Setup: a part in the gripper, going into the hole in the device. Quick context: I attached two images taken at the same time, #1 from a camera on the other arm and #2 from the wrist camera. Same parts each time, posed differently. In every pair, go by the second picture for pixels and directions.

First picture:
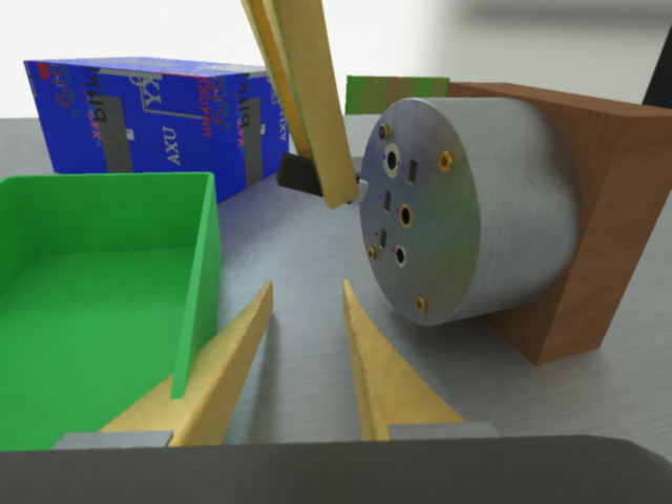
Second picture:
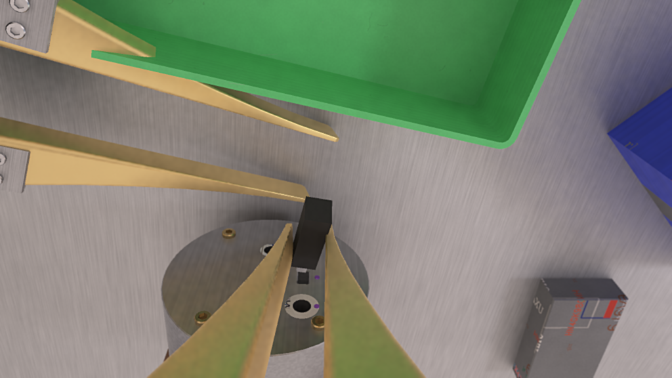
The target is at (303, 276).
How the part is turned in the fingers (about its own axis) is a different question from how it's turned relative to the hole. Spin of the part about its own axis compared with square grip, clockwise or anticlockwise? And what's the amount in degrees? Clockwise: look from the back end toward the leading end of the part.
Clockwise, 2°

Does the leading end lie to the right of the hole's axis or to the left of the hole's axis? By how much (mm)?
Left, 1.1 mm

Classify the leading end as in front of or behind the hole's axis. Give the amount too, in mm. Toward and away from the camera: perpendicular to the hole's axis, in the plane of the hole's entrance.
In front, 5.6 mm
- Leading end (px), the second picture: (301, 264)
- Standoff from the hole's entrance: 10.7 mm

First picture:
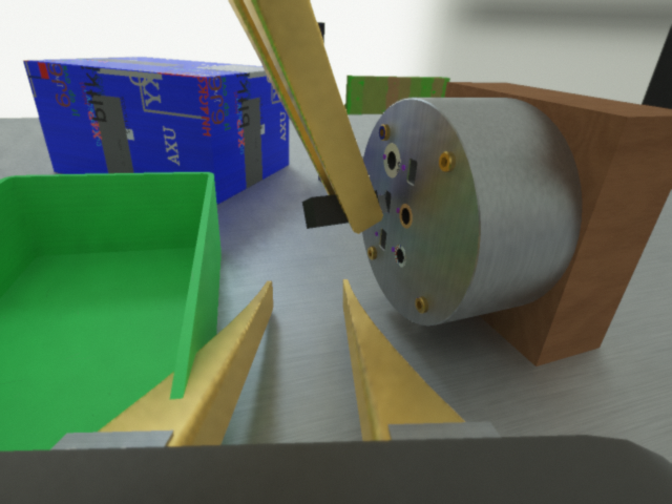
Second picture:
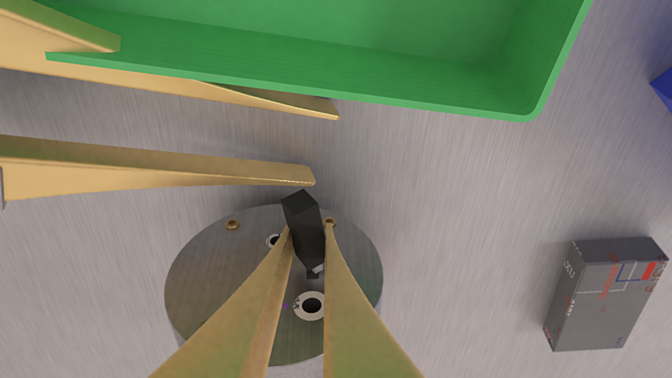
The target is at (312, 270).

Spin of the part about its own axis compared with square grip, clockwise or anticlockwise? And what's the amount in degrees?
Anticlockwise, 30°

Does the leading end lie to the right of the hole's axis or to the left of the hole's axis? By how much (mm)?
Right, 0.9 mm

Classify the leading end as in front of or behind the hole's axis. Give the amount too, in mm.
Behind, 1.1 mm
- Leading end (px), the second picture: (314, 266)
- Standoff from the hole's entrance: 0.9 mm
